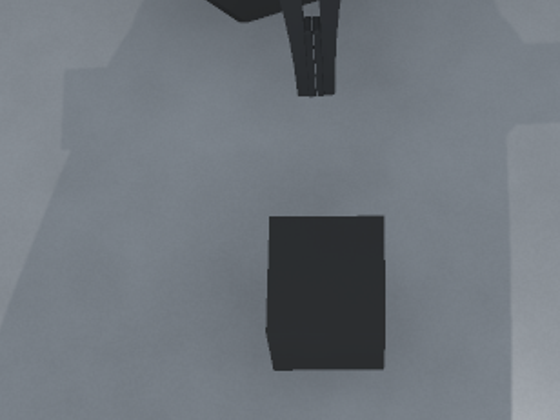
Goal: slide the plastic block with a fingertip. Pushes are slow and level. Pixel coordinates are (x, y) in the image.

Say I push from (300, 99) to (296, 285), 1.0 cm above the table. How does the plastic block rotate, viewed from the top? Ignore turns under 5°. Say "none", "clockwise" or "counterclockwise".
counterclockwise
